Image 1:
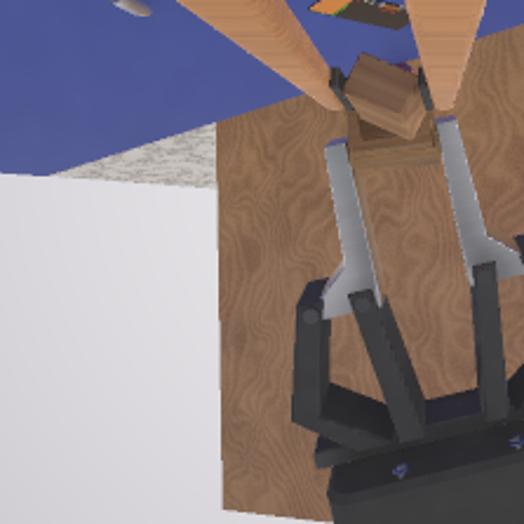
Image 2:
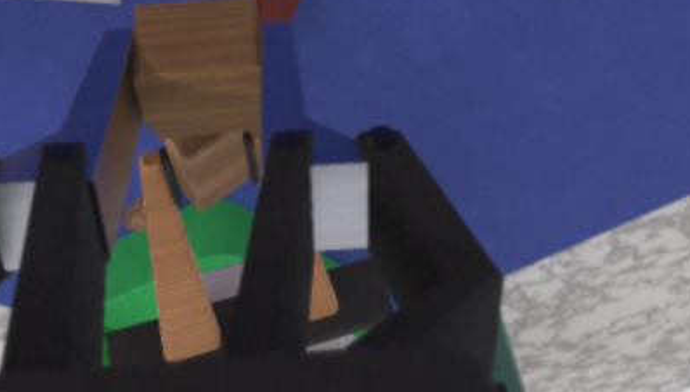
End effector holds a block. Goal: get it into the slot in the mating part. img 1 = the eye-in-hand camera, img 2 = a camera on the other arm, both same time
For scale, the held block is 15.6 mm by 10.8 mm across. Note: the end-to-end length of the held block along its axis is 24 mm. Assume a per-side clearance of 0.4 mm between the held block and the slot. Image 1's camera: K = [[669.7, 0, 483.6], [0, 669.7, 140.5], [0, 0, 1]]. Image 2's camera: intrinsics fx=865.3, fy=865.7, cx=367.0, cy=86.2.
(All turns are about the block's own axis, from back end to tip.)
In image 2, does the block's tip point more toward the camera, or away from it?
toward

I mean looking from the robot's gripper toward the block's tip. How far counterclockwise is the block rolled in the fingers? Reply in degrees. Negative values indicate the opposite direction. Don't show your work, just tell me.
-24

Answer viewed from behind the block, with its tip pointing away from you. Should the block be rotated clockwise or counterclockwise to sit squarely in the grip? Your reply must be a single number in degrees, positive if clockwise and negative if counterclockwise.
-24

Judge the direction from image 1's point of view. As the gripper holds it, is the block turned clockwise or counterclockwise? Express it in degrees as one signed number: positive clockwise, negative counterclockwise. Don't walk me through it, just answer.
+24
